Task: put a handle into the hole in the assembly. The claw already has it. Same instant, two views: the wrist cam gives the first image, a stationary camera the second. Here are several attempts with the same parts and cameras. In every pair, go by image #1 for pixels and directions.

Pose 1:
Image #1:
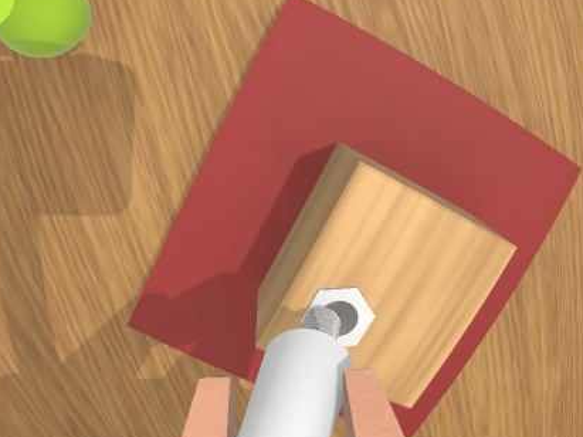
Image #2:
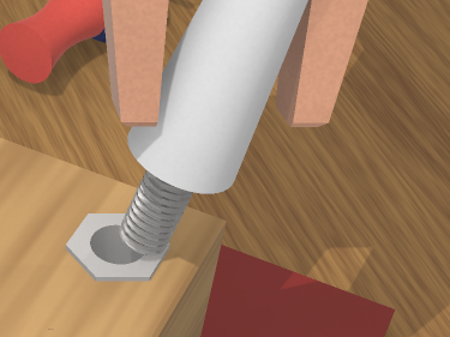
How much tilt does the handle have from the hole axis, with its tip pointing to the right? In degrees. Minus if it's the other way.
+15.8
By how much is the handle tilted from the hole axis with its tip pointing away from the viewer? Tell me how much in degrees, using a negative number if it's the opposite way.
-1.0
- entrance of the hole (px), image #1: x=338, y=318

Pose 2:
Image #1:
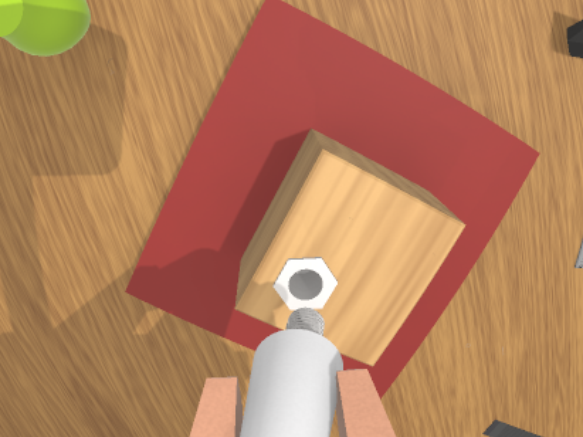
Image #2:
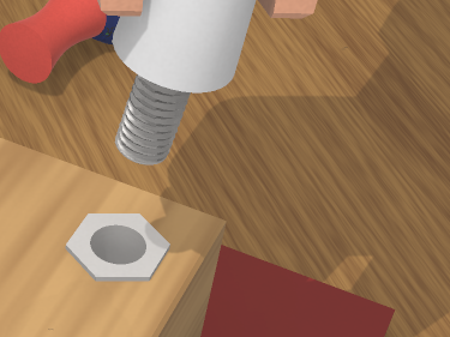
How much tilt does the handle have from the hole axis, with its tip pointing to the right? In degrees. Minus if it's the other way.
+9.3
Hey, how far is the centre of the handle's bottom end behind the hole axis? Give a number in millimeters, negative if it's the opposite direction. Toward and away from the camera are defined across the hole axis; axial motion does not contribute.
-1.1
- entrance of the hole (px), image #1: x=305, y=284

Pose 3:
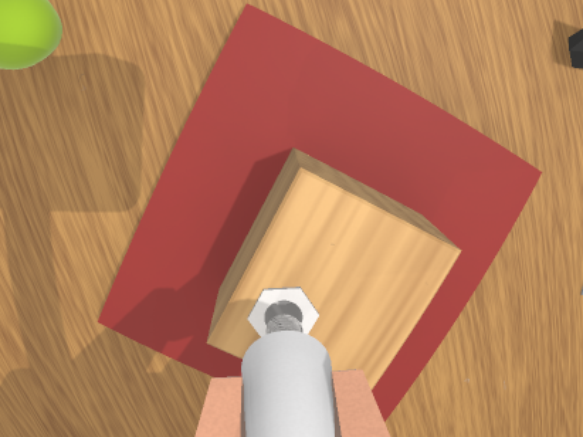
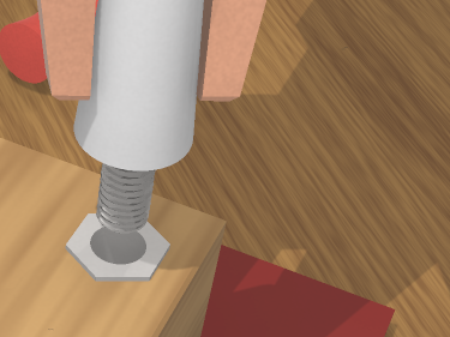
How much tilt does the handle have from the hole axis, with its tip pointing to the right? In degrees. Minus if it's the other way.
0.0
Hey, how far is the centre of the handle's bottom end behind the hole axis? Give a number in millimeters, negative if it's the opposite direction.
0.0
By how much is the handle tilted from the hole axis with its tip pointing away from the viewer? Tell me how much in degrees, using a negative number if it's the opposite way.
0.0
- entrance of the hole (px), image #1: x=283, y=317

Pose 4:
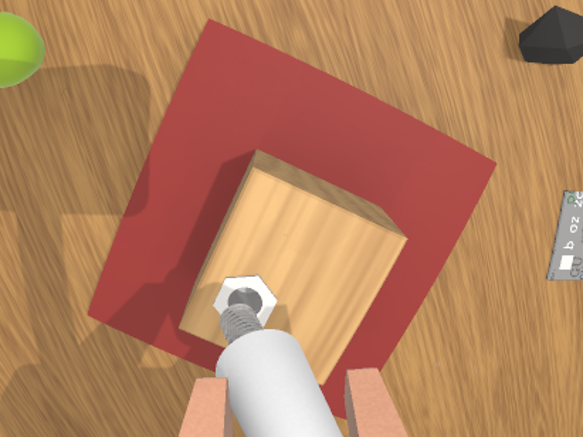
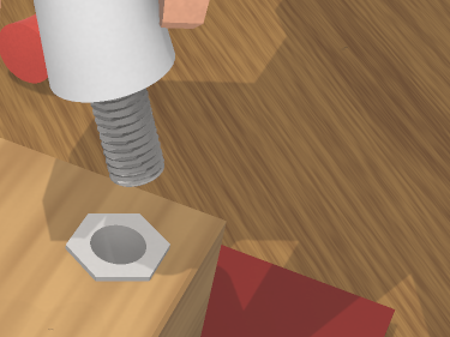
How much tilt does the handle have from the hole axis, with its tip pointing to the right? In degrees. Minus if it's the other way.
-19.0
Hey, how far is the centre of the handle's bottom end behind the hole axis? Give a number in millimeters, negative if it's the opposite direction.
-6.7
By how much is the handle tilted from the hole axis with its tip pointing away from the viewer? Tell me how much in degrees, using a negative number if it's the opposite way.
-6.5
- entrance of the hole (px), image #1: x=245, y=303
